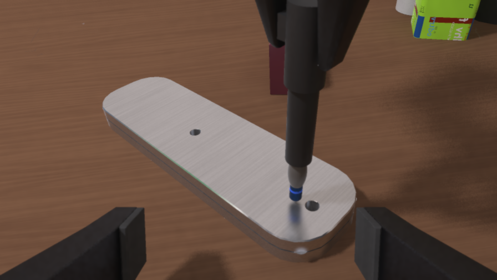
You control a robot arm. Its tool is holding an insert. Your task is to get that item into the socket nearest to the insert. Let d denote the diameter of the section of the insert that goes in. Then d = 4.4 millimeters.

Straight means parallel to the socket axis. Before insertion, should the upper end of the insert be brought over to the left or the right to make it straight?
left
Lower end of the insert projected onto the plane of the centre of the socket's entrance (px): [295, 201]
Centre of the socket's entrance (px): [312, 205]
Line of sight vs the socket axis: 41.4 deg
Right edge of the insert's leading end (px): [301, 197]
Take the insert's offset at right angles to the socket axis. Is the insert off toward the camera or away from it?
away
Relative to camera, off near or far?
Far
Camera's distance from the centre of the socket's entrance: 13.2 cm
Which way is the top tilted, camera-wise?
Toward the camera.
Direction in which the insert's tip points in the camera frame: [0.03, 0.75, 0.66]
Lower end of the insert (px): [295, 196]
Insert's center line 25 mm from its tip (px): [299, 143]
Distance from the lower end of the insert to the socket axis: 6.1 mm
